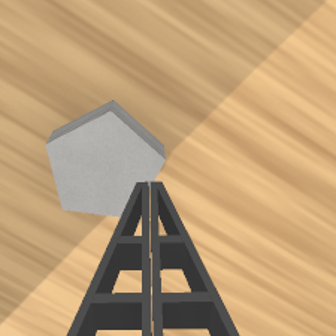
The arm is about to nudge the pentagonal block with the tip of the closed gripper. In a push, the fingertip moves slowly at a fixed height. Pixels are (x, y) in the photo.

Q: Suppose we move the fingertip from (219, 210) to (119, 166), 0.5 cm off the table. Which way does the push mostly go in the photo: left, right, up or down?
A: left

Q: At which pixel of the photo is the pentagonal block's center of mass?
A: (105, 162)

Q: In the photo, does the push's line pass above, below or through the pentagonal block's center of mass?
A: Through it

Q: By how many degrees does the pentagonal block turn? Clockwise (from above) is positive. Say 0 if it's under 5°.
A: 0
